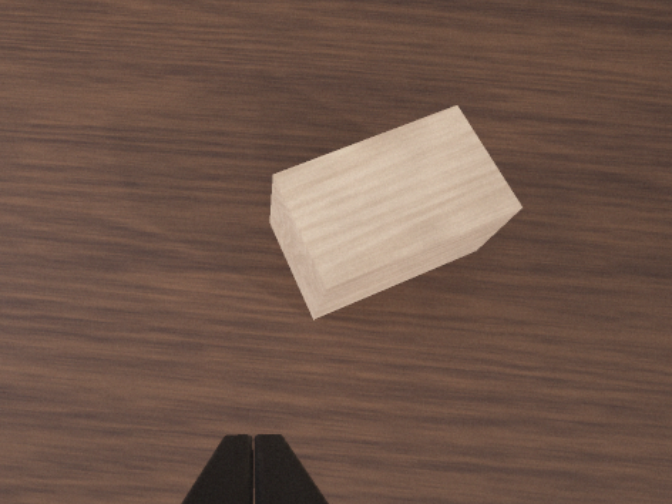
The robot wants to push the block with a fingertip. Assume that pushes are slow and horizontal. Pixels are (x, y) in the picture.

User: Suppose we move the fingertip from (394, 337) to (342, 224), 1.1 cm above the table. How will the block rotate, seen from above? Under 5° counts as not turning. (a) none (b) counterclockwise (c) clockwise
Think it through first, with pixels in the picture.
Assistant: In the picture, it goes mostly up.
The center of mass is at (383, 215). Projected to the push's height, it's at (375, 229).
The push's line passes left of the center of mass.
Pushing up, left of the center of mass, turns it clockwise.
Answer: c
